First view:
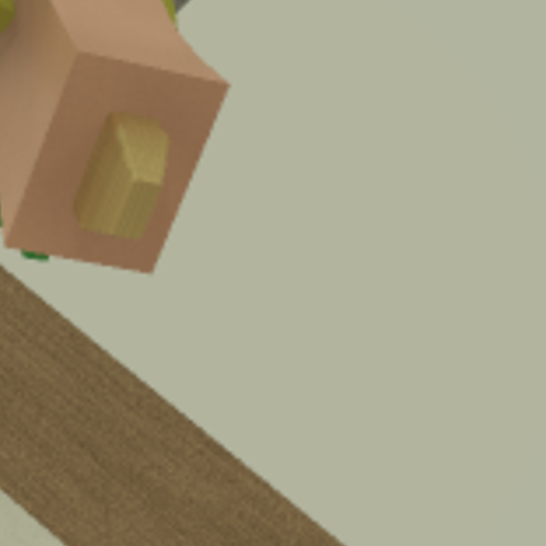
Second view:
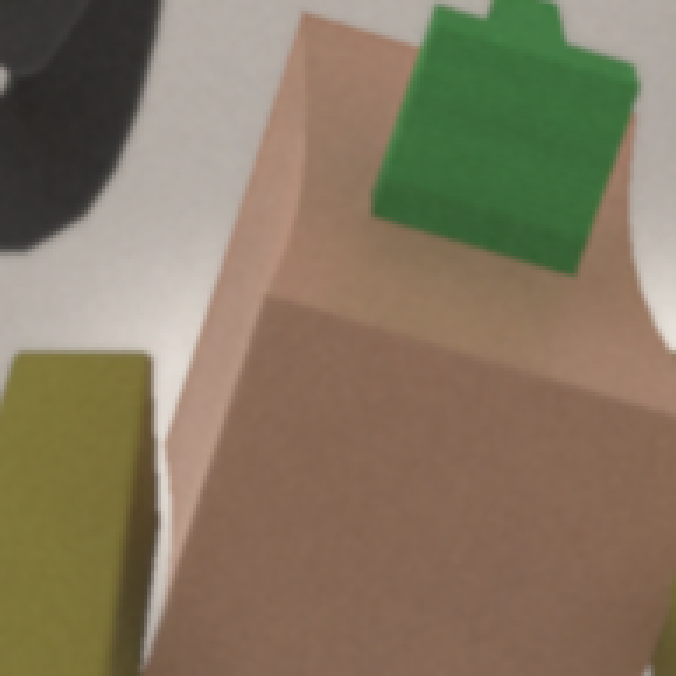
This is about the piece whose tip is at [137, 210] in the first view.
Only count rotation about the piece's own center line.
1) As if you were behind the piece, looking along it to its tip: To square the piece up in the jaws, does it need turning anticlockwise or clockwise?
anticlockwise
